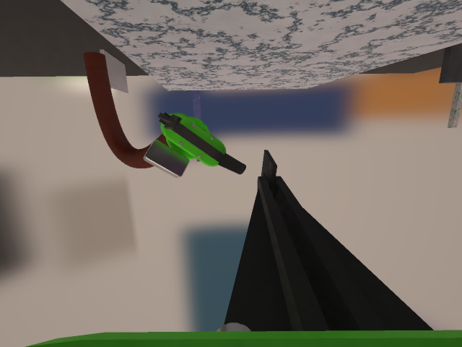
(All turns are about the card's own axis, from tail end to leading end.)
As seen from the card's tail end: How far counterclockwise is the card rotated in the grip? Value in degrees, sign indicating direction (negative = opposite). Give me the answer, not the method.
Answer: -6
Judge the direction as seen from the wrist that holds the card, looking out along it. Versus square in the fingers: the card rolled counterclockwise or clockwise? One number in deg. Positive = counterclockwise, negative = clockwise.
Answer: -6
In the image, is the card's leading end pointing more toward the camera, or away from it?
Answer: away
